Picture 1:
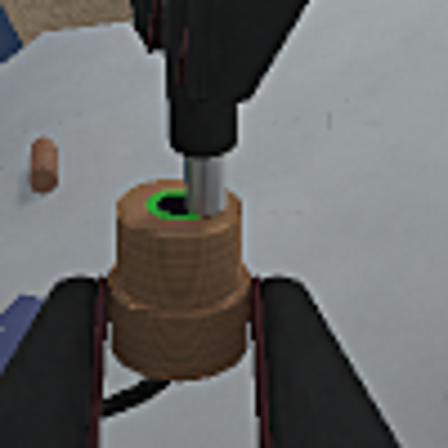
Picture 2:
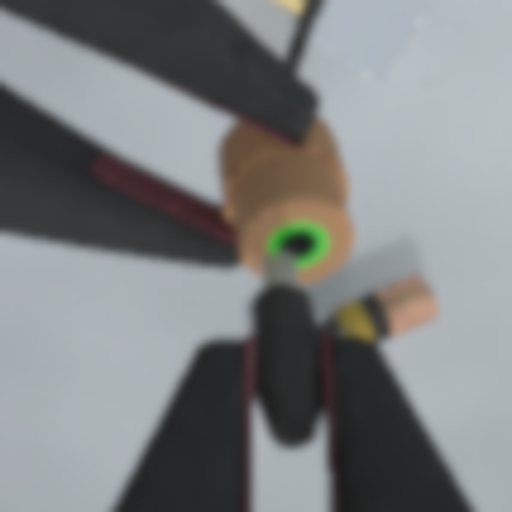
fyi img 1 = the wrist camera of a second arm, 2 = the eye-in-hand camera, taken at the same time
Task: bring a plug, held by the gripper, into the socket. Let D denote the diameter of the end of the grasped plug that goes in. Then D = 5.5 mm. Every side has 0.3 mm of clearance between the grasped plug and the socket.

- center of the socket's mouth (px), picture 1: (179, 204)
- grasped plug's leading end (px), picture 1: (206, 208)
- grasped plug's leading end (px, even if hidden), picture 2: (277, 261)
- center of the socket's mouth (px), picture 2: (298, 245)
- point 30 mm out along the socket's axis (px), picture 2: (332, 390)
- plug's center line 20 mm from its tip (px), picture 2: (285, 347)
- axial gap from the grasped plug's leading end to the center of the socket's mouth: 0.4 mm
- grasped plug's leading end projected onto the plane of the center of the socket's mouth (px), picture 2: (277, 260)
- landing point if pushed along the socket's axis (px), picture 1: (206, 210)

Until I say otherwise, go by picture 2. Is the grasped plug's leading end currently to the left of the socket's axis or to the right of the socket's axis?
left

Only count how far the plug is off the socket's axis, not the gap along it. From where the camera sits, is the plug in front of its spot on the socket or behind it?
behind

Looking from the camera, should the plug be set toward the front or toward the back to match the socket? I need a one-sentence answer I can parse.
It should be set toward the front.

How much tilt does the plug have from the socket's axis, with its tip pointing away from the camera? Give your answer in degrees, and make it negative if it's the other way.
5

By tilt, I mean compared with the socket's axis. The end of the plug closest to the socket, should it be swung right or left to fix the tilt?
It should be swung left.

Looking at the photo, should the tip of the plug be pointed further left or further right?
It should be pointed further left.
